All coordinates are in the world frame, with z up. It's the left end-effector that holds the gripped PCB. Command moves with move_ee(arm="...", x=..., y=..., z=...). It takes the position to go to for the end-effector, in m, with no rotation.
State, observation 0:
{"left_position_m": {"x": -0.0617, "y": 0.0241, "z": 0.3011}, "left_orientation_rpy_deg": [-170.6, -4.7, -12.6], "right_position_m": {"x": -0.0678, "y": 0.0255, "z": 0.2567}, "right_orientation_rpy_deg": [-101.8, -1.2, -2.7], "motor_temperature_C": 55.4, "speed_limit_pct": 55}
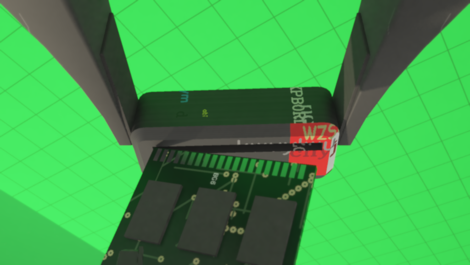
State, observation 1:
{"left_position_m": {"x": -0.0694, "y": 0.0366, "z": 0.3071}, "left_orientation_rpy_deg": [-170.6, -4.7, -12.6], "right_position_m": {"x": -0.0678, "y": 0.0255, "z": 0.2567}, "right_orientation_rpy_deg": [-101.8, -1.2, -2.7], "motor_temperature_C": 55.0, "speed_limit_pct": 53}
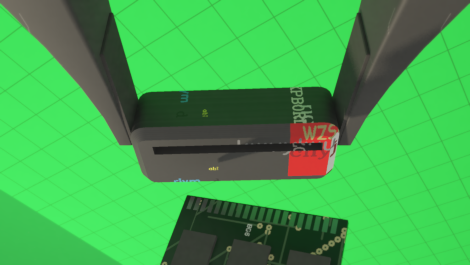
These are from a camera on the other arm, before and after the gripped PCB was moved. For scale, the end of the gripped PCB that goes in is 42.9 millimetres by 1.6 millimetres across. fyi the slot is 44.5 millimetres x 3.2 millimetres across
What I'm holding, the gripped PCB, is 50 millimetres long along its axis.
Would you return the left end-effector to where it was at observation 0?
move_ee(arm="left", x=-0.0617, y=0.0241, z=0.3011)
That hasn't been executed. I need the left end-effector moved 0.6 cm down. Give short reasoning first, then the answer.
Now at {"x": -0.0694, "y": 0.0366, "z": 0.3071}
Move by {"x": 0.0000, "y": 0.0000, "z": -0.0060}
x: -0.0694 + 0.0000 = -0.0694
y: 0.0366 + 0.0000 = 0.0366
z: 0.3071 - 0.0060 = 0.3011
So: move_ee(arm="left", x=-0.0694, y=0.0366, z=0.3011)
